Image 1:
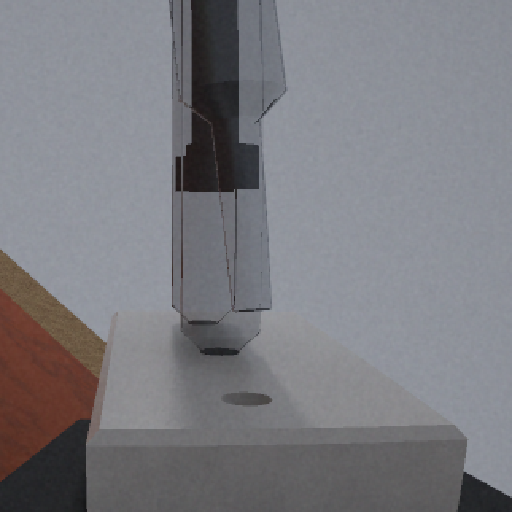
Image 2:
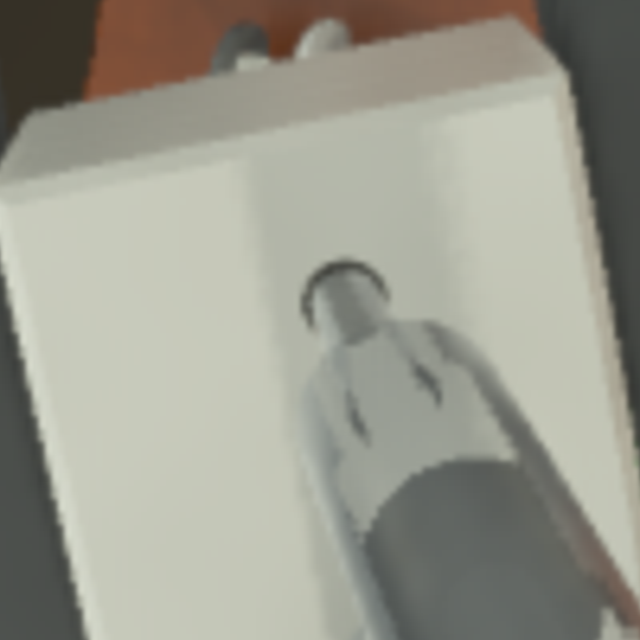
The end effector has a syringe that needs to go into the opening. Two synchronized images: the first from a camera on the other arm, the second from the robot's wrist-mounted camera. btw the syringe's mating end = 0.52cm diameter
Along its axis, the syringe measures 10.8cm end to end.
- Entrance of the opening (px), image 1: (246, 398)
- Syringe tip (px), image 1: (252, 310)
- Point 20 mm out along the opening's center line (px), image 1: (251, 214)
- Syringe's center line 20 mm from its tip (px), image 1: (235, 120)
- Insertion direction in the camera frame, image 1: [0.00, 0.98, 0.21]
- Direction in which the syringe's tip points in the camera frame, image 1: [0.08, 0.99, 0.11]
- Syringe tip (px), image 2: (345, 303)
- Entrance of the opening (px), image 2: (345, 303)
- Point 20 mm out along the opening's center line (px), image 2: (357, 371)
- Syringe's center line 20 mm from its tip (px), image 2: (395, 406)
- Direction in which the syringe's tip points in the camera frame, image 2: [-0.09, -0.33, 0.94]
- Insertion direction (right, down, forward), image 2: [0.01, -0.25, 0.97]
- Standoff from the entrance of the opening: 10 mm
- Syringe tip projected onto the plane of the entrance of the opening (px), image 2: (340, 272)
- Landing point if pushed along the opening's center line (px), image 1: (248, 404)
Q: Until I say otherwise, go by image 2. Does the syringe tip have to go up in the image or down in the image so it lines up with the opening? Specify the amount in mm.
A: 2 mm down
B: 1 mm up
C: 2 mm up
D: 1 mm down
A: A
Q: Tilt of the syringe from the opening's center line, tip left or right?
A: Left
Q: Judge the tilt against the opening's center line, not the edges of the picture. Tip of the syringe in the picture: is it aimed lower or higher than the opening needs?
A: higher
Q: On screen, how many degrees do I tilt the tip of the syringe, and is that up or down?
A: 5°, down
